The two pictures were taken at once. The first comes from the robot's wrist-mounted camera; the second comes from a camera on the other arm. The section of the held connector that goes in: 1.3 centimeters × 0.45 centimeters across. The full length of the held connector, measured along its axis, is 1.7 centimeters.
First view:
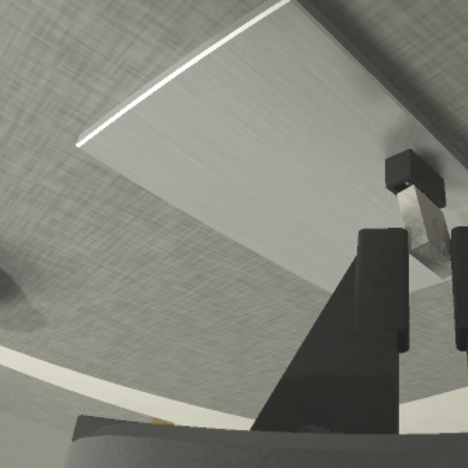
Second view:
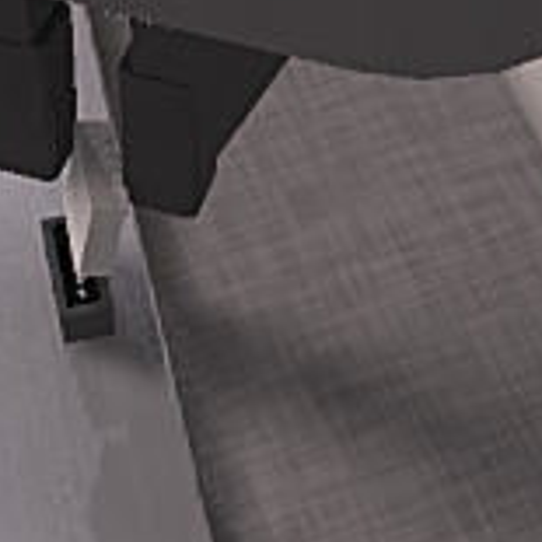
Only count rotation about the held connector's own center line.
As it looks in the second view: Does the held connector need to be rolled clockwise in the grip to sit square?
yes
